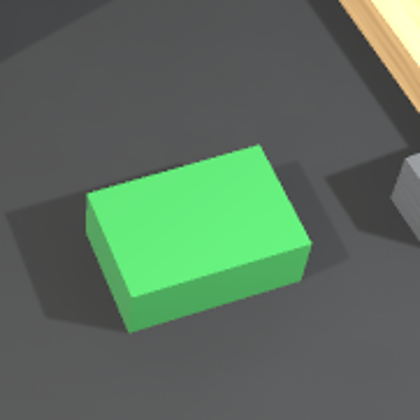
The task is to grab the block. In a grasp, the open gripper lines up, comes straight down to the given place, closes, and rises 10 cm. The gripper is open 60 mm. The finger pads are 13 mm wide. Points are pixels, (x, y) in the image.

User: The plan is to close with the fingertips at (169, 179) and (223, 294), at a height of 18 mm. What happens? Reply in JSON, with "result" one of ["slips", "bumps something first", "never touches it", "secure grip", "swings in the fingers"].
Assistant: {"result": "secure grip"}
